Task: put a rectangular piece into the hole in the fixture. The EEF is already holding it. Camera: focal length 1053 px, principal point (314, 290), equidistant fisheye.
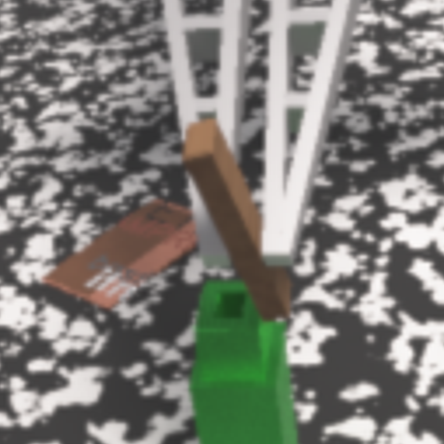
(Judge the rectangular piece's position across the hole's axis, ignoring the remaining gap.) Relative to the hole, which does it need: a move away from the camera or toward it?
away

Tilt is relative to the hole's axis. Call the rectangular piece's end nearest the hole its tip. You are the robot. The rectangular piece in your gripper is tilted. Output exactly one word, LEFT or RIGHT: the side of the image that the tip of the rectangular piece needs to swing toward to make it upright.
LEFT

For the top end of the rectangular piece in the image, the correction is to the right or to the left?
right

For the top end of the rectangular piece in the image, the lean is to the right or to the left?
left

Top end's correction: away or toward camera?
away

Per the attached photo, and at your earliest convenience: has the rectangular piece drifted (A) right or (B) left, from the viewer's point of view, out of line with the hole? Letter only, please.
A
